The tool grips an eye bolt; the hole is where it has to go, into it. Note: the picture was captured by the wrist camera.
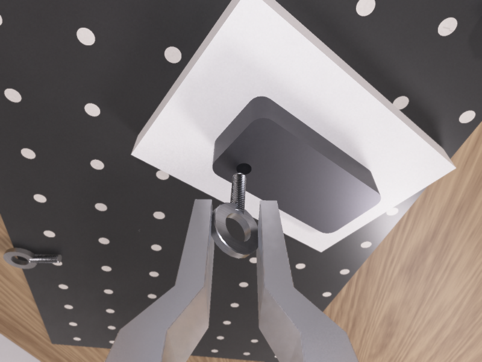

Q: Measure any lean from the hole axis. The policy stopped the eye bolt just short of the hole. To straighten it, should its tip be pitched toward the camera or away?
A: Its tip should be pitched away from the camera.

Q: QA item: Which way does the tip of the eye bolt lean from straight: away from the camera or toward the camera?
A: The tip leans 2° toward the camera.

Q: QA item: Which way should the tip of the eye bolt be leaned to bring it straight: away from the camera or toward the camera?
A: The tip should be leaned 2° away from the camera.

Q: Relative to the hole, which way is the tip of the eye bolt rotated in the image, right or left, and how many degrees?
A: Right, 3 degrees

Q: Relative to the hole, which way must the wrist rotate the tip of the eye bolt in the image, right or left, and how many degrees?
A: Left, 3 degrees

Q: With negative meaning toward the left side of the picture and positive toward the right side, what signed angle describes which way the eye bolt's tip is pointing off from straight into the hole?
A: +3°

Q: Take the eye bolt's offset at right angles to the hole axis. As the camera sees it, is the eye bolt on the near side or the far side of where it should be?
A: the far side

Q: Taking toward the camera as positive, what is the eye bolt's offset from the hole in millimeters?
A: -2 mm

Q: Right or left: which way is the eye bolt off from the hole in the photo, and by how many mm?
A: Left, 2 mm

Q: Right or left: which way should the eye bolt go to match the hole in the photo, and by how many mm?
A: Right, 2 mm

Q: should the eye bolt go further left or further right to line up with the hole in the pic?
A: further right
